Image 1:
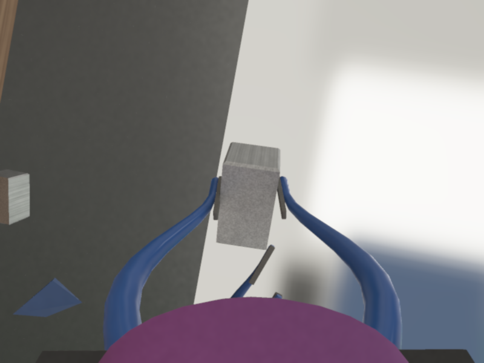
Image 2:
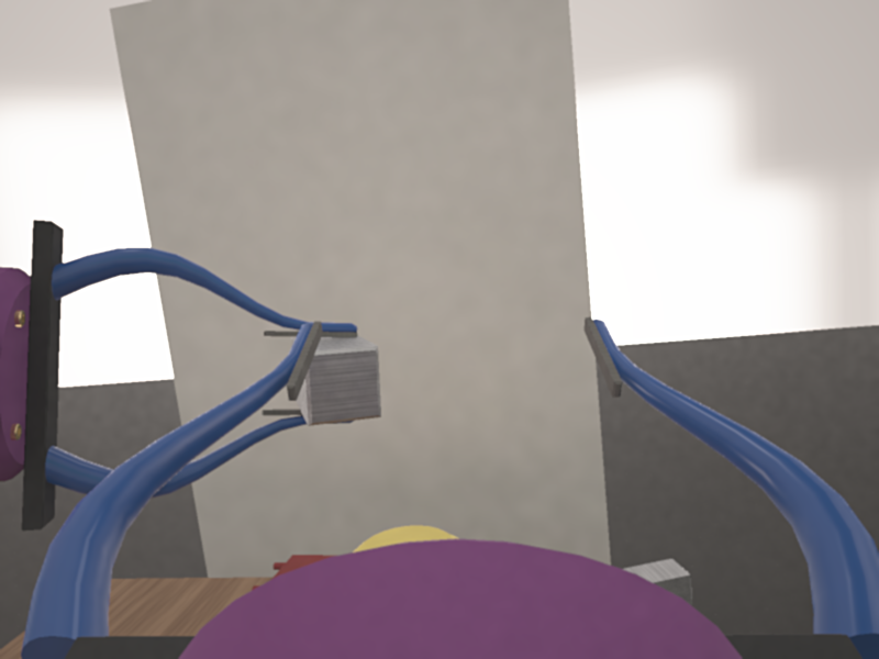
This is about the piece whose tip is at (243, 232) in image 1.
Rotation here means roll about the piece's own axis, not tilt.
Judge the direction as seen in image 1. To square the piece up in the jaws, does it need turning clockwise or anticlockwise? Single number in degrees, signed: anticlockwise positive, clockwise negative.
5

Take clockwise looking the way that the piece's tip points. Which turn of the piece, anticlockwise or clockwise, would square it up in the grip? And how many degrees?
5 deg anticlockwise

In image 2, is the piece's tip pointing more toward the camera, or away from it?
toward

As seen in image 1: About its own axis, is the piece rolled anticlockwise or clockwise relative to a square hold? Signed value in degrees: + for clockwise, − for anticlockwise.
5

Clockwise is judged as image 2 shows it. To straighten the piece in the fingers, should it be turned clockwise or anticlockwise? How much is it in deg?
5 deg clockwise
